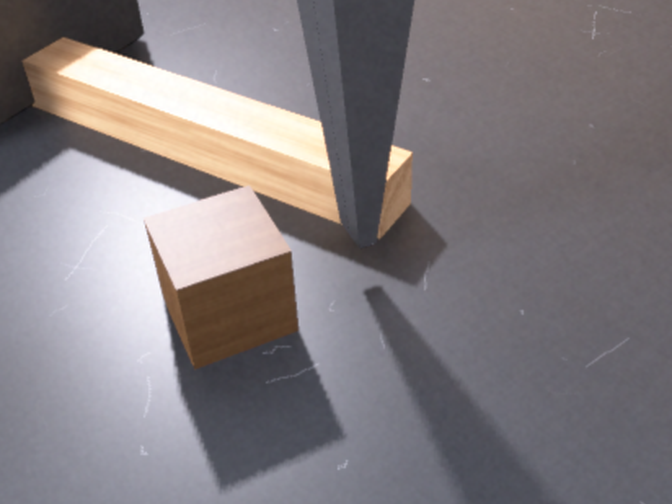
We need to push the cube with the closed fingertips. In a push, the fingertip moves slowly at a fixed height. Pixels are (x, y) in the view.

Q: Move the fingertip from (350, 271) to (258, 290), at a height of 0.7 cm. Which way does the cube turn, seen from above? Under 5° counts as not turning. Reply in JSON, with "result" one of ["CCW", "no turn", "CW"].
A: {"result": "no turn"}

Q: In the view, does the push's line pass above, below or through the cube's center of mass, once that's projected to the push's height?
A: Through it

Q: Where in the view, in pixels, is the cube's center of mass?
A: (222, 275)

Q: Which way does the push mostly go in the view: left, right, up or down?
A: left
